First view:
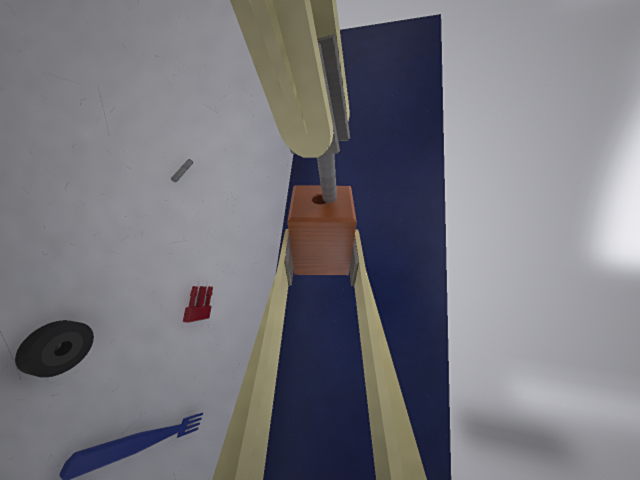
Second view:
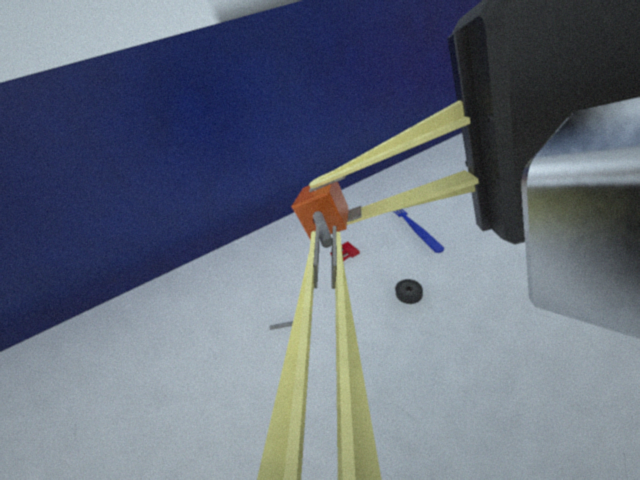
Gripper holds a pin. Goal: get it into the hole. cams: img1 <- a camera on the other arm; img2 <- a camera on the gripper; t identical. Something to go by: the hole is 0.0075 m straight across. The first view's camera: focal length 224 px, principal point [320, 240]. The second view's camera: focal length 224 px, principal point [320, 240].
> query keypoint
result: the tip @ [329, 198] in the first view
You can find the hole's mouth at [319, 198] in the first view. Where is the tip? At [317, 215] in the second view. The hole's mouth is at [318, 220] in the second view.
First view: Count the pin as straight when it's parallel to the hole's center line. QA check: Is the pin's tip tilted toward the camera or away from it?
The tip is tilted 16° away from the camera.
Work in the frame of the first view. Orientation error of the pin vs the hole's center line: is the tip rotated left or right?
Right
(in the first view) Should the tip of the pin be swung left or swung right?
It should be swung left.
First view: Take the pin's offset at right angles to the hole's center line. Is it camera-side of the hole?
Yes.
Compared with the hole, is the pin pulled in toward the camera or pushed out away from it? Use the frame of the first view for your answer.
Pulled in
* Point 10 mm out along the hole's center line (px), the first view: [319, 180]
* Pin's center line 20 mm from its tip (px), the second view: [322, 229]
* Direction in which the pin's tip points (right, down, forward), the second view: [-0.15, -0.50, 0.86]
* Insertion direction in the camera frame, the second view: [0.14, -0.52, 0.84]
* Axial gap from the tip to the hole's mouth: 2.0 mm
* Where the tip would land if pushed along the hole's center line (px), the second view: [318, 214]
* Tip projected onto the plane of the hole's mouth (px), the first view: [329, 201]
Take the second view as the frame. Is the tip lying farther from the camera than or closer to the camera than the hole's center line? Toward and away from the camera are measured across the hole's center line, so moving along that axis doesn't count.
Closer
